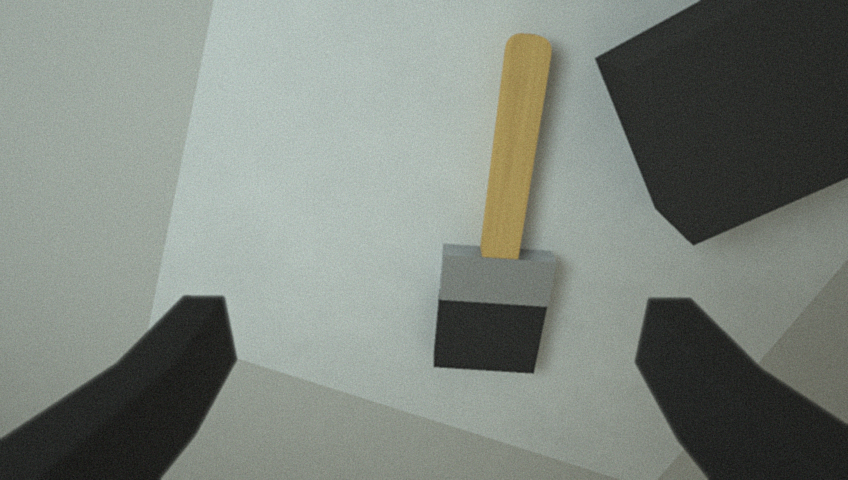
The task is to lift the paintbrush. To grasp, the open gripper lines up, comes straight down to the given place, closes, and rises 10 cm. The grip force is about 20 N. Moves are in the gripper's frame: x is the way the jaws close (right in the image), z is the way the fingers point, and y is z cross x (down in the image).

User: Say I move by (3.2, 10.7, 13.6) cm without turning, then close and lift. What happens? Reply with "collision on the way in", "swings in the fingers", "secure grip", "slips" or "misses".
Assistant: secure grip

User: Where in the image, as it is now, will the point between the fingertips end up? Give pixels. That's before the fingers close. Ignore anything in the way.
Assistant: (492, 345)

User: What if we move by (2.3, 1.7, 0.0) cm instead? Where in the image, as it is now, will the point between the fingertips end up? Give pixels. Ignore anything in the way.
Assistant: (530, 389)

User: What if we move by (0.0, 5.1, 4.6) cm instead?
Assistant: (434, 375)

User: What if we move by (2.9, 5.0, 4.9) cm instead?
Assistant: (517, 365)

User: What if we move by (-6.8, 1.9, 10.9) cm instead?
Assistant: (277, 217)

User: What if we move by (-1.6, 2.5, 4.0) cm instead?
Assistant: (382, 322)

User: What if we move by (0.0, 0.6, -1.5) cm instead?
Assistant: (434, 398)

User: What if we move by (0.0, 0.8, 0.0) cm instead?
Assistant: (434, 360)

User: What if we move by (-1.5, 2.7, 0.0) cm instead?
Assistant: (371, 419)
